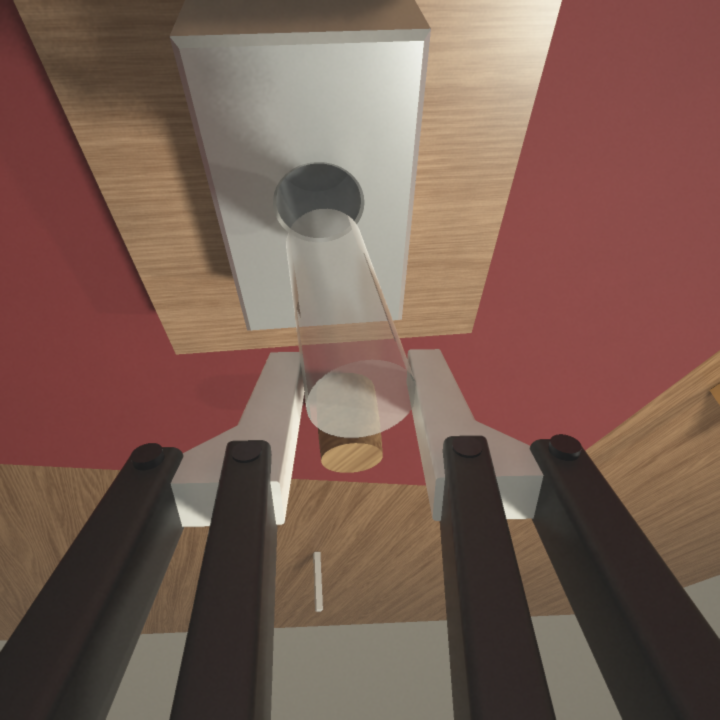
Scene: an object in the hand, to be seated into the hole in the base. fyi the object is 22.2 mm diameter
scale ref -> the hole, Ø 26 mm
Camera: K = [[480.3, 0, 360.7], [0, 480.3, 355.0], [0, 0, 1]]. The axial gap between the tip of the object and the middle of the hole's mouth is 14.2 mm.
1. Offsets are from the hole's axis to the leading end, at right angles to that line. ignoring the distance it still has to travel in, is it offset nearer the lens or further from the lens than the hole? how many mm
further from the lens, 3 mm
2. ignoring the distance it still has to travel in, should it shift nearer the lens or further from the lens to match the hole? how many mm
nearer the lens, 3 mm
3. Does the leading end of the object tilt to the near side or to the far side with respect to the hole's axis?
far side
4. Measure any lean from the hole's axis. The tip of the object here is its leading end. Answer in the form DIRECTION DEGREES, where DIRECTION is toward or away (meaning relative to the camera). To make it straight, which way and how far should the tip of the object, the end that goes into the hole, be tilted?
toward 8.2
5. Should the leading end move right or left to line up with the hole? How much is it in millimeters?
0 mm
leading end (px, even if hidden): (323, 242)
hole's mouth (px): (319, 205)
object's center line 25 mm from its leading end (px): (335, 290)
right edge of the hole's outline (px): (361, 202)
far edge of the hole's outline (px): (322, 239)
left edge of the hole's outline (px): (276, 207)
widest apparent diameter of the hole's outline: 85 px
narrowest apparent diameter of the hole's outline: 74 px
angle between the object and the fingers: 15.8 degrees
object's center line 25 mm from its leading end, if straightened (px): (328, 302)
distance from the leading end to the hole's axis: 3 mm
